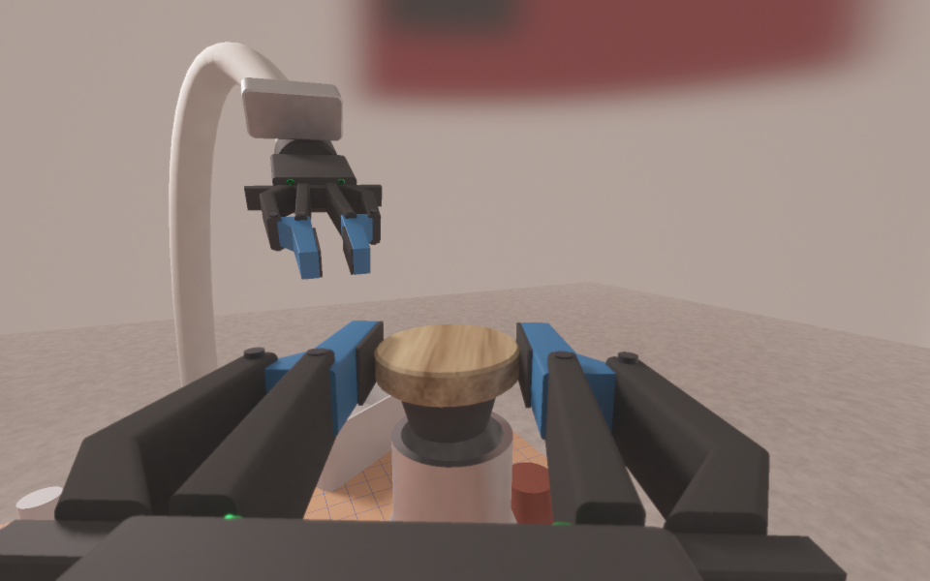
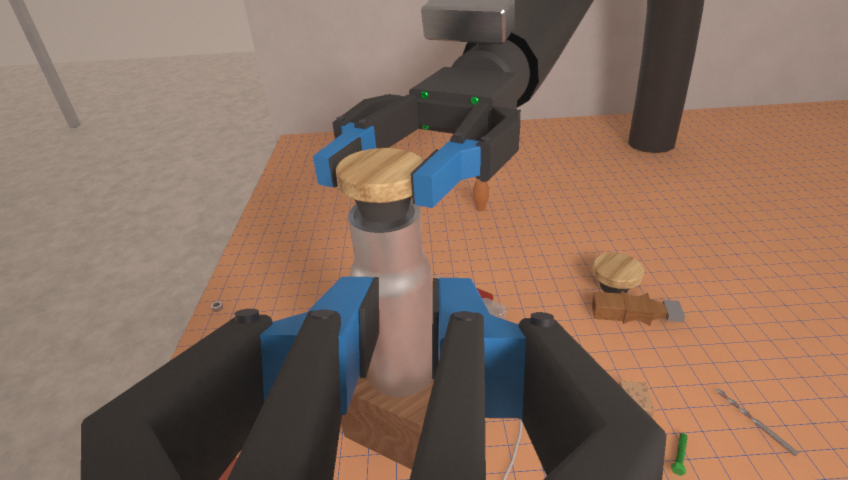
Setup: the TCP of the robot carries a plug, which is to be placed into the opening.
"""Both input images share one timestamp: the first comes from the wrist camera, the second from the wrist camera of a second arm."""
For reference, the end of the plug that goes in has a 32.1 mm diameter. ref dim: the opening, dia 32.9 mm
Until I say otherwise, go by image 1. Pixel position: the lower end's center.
(449, 420)

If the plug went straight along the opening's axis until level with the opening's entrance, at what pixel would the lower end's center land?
(449, 428)

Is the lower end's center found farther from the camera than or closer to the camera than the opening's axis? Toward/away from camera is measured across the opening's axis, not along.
Farther

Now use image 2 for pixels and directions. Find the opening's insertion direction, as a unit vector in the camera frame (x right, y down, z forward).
[0.05, 0.82, 0.57]

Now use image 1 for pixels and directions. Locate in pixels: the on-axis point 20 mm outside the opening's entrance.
(452, 372)

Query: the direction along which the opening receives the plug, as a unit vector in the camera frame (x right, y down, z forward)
[-0.01, 0.98, 0.18]

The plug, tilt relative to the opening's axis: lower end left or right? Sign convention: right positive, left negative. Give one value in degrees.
1

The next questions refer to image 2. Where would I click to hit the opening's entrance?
(384, 212)

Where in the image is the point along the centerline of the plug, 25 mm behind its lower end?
(381, 166)

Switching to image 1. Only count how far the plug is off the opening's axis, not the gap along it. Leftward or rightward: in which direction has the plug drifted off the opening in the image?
Leftward

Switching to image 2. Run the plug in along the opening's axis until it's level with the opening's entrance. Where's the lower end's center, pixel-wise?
(384, 214)

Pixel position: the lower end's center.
(384, 210)

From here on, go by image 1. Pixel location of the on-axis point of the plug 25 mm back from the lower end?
(447, 347)

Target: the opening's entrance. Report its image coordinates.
(452, 431)

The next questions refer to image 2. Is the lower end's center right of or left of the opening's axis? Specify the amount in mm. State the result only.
0.0 mm

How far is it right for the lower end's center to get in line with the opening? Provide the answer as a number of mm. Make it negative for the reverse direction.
0.0
